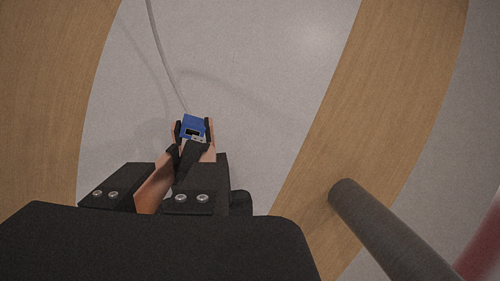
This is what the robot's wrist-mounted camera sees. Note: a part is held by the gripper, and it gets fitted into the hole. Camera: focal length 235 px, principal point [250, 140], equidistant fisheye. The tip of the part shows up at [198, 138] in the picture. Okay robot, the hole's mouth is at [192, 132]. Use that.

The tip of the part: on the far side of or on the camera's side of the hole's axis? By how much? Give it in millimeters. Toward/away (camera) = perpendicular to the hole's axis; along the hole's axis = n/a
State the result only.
far side, 1.5 mm
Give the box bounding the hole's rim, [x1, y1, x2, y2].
[184, 128, 200, 137]
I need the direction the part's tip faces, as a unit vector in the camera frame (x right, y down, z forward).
[-0.04, -0.50, 0.87]
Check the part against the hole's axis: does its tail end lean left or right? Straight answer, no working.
left
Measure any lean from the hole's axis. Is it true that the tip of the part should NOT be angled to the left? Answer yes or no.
no
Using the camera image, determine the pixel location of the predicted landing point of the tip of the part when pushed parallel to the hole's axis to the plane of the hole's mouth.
[198, 134]
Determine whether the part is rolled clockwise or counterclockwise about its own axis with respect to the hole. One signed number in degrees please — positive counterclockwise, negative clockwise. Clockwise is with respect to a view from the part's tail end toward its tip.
2
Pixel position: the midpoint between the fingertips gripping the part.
[192, 160]
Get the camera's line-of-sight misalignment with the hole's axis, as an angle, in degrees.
17°
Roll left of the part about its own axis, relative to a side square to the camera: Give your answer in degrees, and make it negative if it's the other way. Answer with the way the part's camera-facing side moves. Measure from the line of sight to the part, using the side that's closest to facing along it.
1
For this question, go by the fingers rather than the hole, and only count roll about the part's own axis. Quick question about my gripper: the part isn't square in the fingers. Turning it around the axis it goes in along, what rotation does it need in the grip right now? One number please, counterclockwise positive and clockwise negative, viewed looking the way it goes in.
20°
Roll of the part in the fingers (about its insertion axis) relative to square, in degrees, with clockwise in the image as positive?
20°
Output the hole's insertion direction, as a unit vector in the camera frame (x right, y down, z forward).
[-0.24, -0.32, 0.92]
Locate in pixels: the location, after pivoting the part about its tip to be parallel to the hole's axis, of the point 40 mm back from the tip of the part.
[200, 156]
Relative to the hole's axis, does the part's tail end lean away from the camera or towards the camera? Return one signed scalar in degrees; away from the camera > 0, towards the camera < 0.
11
